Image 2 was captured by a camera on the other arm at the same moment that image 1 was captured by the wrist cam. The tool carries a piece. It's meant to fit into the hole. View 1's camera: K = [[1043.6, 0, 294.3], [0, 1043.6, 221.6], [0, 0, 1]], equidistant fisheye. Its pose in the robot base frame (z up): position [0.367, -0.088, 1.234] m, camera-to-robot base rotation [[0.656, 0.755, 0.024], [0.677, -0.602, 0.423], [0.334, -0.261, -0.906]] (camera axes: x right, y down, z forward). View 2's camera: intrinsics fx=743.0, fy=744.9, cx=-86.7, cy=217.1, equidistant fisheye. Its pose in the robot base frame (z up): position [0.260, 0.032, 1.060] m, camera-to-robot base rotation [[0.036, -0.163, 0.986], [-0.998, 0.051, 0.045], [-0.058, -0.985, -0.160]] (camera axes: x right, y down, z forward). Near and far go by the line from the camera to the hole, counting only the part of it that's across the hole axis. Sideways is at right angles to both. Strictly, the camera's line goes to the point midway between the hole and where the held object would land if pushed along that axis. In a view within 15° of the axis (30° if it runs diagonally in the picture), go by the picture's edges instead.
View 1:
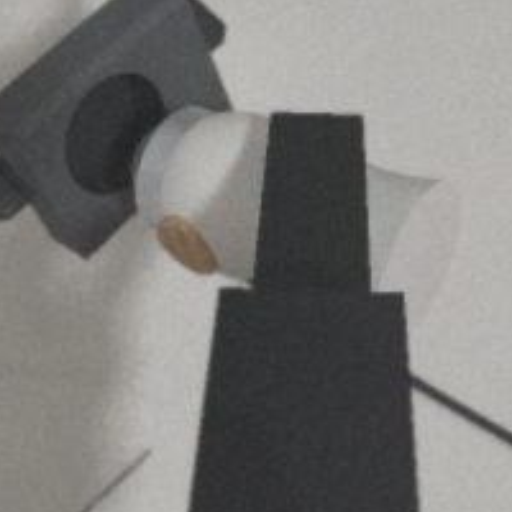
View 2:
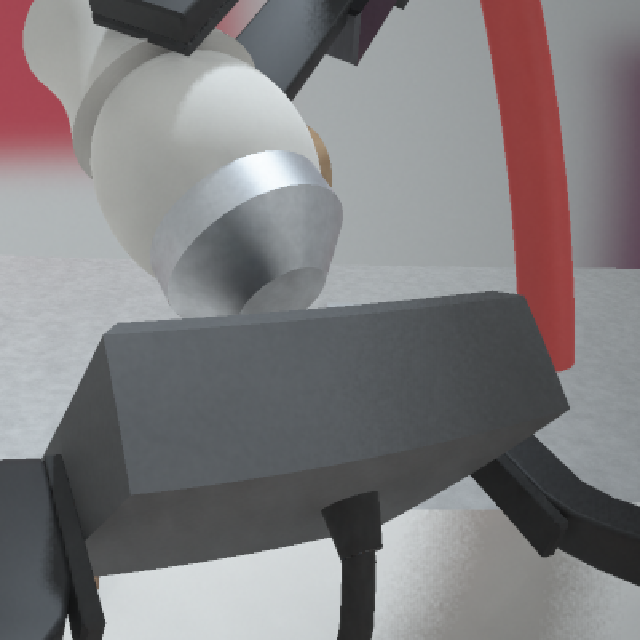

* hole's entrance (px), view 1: x=117, y=134
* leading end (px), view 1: x=152, y=158
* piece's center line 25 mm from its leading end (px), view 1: x=250, y=197
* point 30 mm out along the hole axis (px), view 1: x=212, y=180
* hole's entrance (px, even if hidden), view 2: x=313, y=371
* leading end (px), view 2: x=282, y=301
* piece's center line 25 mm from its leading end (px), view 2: x=201, y=165
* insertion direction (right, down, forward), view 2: [0.04, 0.80, -0.60]
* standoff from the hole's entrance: 11 mm
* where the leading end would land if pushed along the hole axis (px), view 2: x=307, y=379
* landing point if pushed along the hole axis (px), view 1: x=120, y=142
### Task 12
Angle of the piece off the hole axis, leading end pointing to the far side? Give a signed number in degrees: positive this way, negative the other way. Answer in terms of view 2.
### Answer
-1
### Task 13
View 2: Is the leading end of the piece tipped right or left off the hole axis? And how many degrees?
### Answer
right, 10°
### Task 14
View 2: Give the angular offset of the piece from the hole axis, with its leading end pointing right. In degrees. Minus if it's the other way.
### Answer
10
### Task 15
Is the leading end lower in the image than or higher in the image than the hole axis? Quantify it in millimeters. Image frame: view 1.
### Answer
lower, 1 mm
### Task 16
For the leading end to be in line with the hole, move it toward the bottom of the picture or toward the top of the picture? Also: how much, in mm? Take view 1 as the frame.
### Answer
up, 1 mm
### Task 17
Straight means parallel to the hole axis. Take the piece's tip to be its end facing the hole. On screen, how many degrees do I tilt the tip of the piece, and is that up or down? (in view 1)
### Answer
4°, up
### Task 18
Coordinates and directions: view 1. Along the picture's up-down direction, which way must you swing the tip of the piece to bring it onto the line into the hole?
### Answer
Upward
